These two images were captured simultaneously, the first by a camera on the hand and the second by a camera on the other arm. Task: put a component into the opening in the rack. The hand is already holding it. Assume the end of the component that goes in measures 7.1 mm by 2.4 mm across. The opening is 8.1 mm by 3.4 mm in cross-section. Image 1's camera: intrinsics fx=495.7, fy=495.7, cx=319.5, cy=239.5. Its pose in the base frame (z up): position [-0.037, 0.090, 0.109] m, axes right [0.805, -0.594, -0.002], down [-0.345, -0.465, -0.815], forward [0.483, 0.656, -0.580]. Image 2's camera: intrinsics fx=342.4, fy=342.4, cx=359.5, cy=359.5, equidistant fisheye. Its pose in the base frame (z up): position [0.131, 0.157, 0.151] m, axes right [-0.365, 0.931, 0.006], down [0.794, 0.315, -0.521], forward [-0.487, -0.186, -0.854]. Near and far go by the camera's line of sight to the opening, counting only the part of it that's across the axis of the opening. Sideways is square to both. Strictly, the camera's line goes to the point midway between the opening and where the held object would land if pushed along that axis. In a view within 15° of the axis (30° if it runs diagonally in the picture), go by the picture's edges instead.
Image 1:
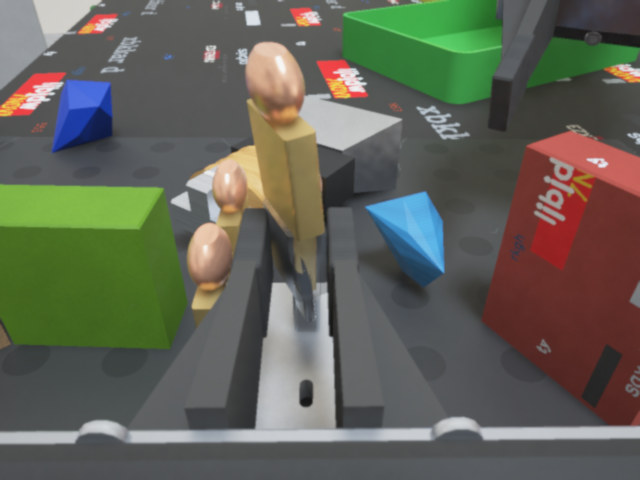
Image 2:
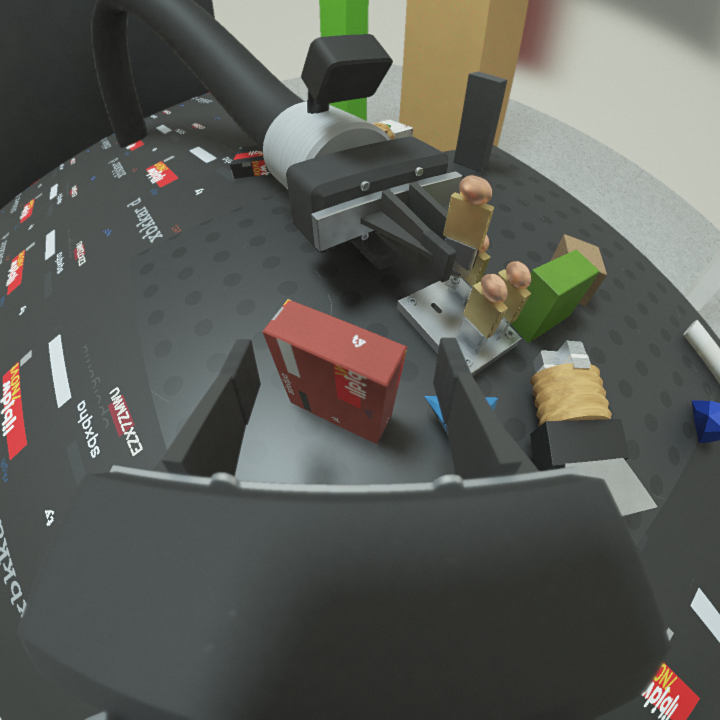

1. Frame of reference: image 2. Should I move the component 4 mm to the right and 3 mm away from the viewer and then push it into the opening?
No. That move goes the wrong way. Tilt the component's upper end 5.7° toward the viewer, pivoting on its leading end. Turn it 25.2° clockwise, as seen from its upper end. Move the component 4 mm to the left and 3 mm away from the viewer. Then push it straight in.

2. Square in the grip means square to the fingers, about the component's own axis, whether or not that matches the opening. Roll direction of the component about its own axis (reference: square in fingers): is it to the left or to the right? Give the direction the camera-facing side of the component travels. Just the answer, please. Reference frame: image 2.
Right

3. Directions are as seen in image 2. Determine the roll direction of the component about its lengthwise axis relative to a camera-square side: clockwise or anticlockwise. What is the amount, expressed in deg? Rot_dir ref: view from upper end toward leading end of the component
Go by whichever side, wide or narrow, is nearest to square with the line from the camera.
Clockwise, 11.3°
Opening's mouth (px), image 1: (306, 393)
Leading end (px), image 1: (305, 311)
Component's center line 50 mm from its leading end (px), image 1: (276, 95)
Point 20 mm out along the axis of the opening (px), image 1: (304, 334)
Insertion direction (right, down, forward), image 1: [0.00, 0.81, 0.58]
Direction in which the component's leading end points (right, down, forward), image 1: [0.08, 0.77, 0.63]
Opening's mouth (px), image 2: (436, 308)
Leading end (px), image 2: (450, 286)
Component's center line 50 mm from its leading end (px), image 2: (474, 194)
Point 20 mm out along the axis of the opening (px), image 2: (443, 282)
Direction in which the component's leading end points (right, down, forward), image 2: [-0.03, 0.60, 0.80]
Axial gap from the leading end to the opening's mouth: 22 mm
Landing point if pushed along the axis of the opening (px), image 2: (441, 314)
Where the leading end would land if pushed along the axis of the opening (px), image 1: (307, 376)
